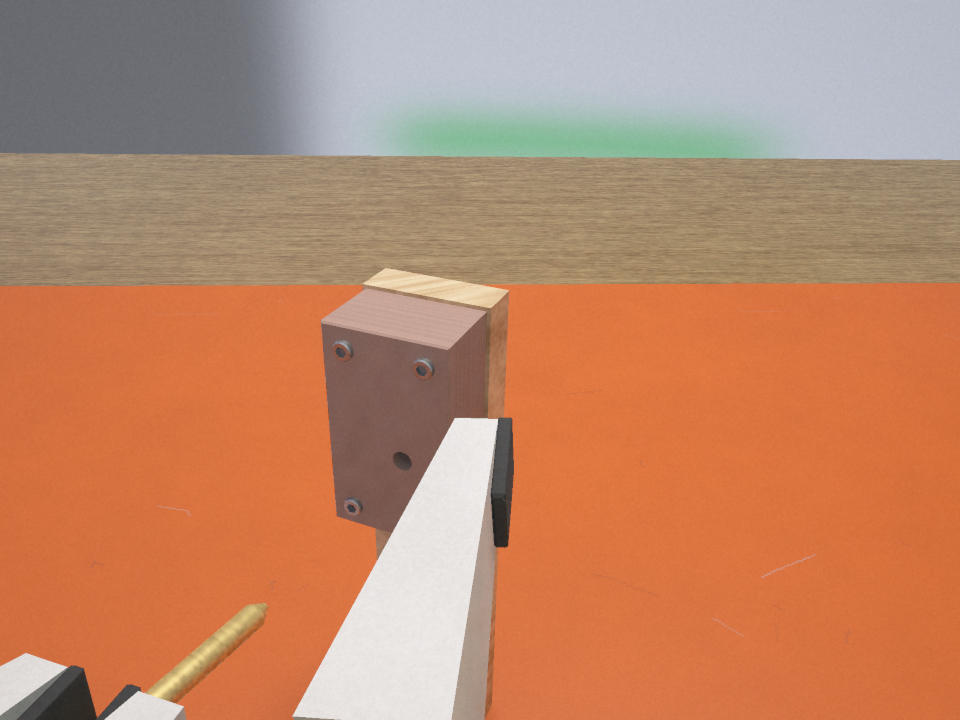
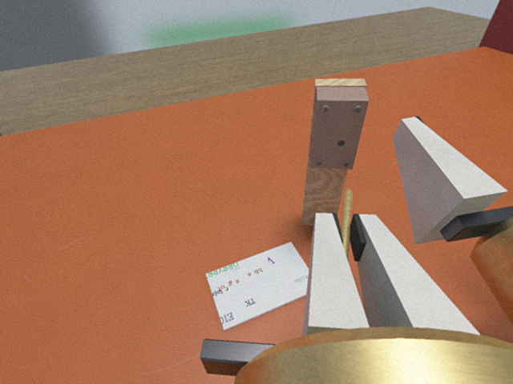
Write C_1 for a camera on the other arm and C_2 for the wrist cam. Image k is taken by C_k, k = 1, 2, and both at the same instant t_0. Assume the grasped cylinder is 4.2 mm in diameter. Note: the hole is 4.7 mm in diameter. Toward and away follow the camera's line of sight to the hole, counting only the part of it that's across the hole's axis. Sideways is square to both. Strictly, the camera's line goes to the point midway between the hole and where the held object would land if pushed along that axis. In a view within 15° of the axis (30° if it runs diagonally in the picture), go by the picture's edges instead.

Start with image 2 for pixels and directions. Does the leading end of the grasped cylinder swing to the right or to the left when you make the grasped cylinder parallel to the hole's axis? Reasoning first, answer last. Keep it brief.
Leading end at [348, 189]
30 mm back along its center line: [345, 232]
If it were straight, that would be at [355, 234]
The difference has a component of 9.7 px to the left
At about 2.34 px/mm, that's 9.7 / 2.34 = 4.1 mm
Its back end leans asin(4.1 / 30) = 8° that way, so its leading end points to the right
So: left
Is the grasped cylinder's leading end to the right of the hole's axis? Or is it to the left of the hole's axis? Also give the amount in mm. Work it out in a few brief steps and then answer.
Leading end at [348, 189], hole at [341, 143]
Gap along the axis ≈ 48.4 mm
Pushed straight in, it lands at [341, 140]
Its miss has a component of 1.2 px to the right
Scale that way ≈ 1.62 px/mm
Offset = 1.2 / 1.62 = 0.7 mm
So: 0.7 mm right
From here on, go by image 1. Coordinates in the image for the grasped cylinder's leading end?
[265, 605]
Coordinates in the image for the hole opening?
[402, 461]
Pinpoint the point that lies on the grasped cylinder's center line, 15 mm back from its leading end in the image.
[193, 669]
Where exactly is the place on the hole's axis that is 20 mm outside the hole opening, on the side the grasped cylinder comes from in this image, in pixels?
[354, 515]
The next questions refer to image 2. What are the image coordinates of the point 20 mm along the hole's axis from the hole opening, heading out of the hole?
[343, 161]
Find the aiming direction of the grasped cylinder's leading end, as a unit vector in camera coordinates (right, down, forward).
[0.31, -0.66, 0.69]
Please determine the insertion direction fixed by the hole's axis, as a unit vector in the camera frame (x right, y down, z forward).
[0.17, -0.67, 0.72]
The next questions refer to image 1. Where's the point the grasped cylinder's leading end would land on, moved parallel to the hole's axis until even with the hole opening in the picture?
[402, 452]
